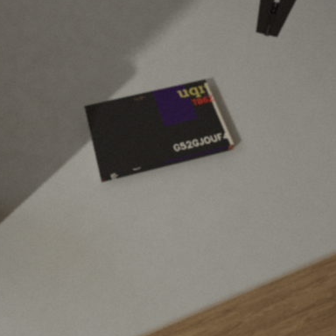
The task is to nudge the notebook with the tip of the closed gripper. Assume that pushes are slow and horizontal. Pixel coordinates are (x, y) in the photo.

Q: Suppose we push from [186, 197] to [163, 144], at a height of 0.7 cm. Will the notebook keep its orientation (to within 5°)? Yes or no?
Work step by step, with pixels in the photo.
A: In the photo, it goes mostly up.
The center of mass is at [156, 127].
The push's line passes through the center of mass.
Pushing up, through the center of mass, slides it with almost no turn.
Answer: Yes
